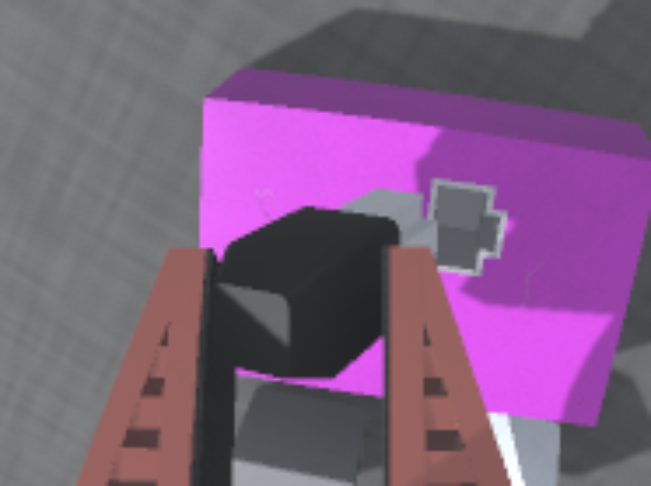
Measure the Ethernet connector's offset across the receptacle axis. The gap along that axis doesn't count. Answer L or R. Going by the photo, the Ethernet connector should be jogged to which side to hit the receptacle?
R
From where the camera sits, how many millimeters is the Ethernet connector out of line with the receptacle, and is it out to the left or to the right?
7.7 mm, to the left
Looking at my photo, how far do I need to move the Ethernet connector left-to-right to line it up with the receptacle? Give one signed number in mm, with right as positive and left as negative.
+7.7 mm
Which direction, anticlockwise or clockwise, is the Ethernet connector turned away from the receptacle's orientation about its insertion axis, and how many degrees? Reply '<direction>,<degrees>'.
anticlockwise,7
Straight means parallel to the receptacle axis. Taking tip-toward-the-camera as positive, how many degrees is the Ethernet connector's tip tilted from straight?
-3 degrees
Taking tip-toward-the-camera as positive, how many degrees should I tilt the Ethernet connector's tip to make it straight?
3 degrees
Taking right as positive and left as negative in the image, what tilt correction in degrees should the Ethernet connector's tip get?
-19°
